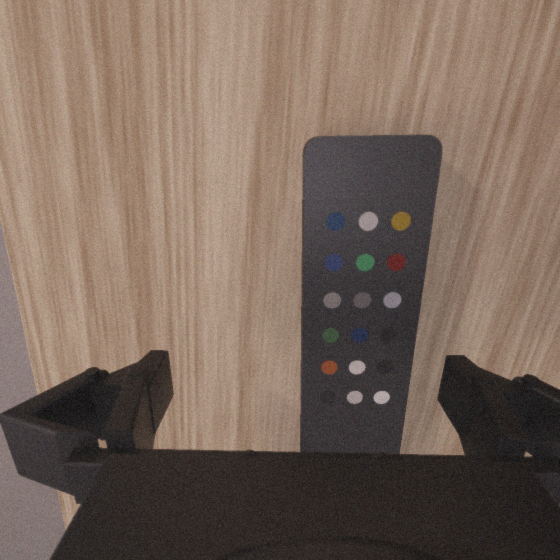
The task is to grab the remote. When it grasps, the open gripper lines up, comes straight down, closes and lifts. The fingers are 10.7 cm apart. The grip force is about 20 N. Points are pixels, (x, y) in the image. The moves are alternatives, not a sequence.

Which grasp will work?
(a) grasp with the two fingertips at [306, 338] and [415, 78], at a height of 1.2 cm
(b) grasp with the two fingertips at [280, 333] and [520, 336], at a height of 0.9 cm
(b)

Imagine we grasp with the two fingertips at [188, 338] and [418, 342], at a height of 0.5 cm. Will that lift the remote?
Yes.

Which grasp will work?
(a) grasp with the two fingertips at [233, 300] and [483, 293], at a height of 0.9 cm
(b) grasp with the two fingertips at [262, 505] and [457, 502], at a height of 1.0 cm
(a)
